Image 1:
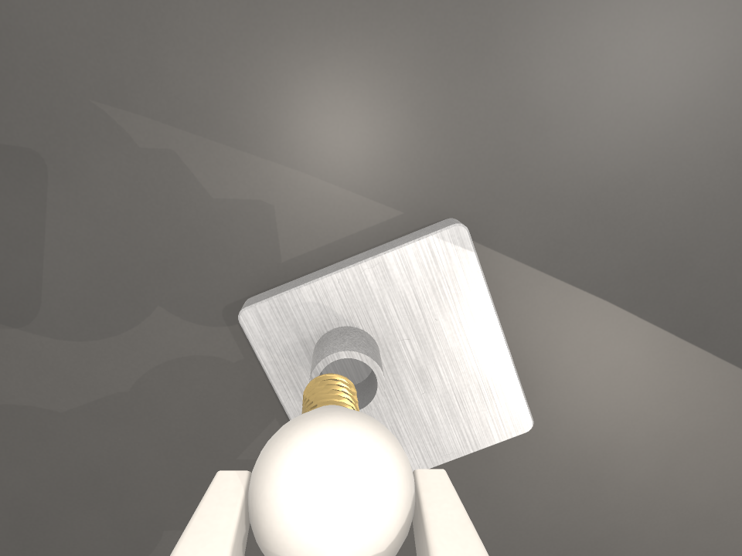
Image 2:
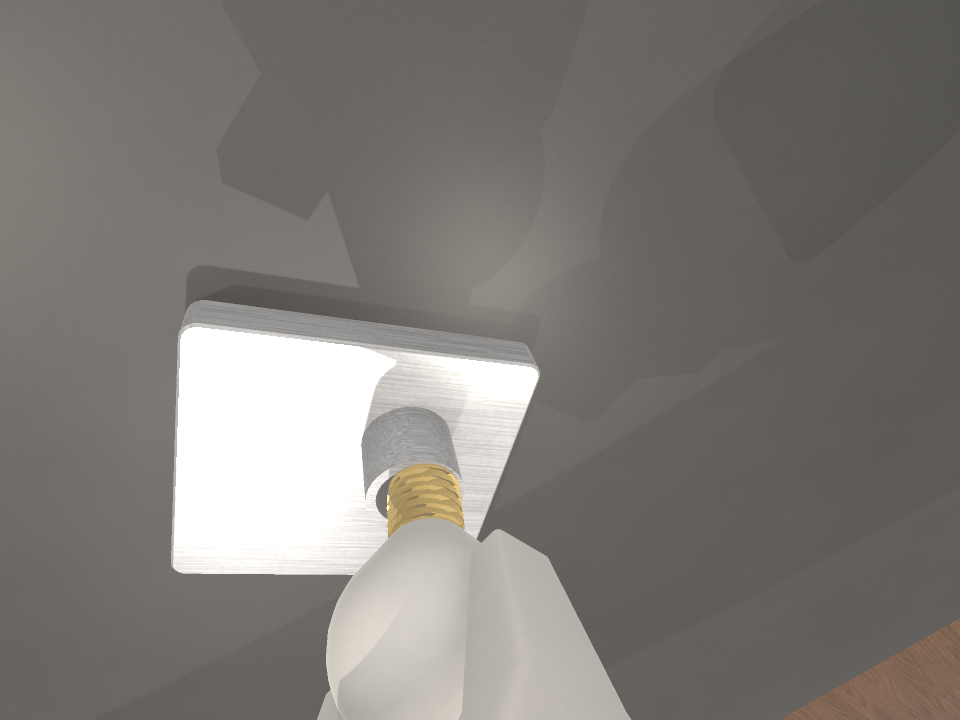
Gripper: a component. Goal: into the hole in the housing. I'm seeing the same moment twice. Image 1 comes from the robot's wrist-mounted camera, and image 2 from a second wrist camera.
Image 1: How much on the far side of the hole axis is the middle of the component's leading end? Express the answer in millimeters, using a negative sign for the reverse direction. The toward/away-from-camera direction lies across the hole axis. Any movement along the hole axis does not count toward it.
1.3

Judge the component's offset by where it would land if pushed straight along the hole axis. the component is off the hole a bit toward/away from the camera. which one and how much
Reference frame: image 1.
away, 1.3 mm

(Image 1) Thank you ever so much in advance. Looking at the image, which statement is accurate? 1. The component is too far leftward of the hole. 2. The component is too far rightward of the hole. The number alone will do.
1

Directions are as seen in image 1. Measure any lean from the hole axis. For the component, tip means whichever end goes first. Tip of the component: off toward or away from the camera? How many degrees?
Toward, 4°

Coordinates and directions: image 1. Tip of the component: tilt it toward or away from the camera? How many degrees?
Away, 4°
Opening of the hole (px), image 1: [347, 385]
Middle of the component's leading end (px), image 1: [330, 395]
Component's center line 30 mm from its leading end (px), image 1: [333, 503]
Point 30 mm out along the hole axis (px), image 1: [350, 477]
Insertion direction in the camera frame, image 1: [-0.06, -0.28, 0.96]
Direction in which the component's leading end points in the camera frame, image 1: [-0.09, -0.35, 0.93]
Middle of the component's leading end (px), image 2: [423, 488]
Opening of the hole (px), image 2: [415, 497]
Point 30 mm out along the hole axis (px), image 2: [442, 664]
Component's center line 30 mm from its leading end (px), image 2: [436, 660]
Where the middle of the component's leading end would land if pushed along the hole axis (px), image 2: [422, 480]
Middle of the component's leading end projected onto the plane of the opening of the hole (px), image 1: [330, 391]

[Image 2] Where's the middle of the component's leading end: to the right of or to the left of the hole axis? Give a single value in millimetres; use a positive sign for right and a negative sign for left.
1.5

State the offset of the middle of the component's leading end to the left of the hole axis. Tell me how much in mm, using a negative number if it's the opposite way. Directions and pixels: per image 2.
-1.5
